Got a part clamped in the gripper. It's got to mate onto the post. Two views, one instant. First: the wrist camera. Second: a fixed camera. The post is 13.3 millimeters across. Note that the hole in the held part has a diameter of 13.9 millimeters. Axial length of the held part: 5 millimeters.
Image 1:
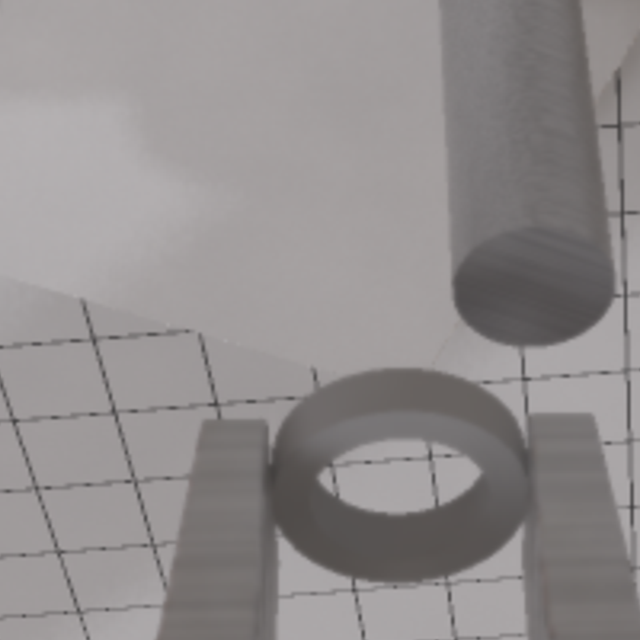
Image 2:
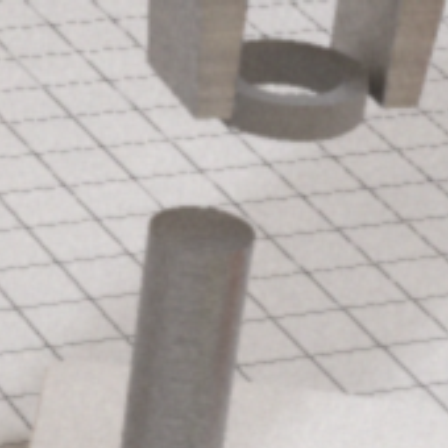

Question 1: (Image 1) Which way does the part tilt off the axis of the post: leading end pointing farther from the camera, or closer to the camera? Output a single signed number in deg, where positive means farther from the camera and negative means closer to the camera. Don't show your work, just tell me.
0
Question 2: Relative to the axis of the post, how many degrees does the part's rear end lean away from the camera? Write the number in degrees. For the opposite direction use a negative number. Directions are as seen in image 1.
0
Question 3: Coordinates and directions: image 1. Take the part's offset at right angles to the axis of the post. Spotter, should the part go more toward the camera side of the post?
Yes
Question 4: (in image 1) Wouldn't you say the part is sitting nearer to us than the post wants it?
No
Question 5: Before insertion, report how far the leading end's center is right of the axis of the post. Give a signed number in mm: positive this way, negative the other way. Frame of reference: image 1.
-11.4
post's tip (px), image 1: (534, 288)
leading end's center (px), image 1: (399, 454)
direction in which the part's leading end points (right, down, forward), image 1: [-0.04, -0.72, 0.69]
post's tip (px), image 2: (201, 229)
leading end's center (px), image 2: (283, 108)
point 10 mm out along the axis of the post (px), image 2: (212, 155)
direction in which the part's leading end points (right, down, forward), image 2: [-0.07, 0.80, 0.59]
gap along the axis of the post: 13.1 mm
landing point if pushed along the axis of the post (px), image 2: (269, 204)
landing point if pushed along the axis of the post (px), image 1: (396, 338)
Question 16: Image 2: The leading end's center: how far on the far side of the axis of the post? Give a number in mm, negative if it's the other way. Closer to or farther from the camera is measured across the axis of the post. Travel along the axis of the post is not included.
9.6
